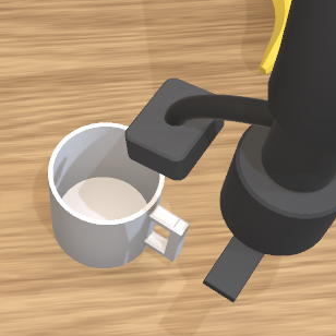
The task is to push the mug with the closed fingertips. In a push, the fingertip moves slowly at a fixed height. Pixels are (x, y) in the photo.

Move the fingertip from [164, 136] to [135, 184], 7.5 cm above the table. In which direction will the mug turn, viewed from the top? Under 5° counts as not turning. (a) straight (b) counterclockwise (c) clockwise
c
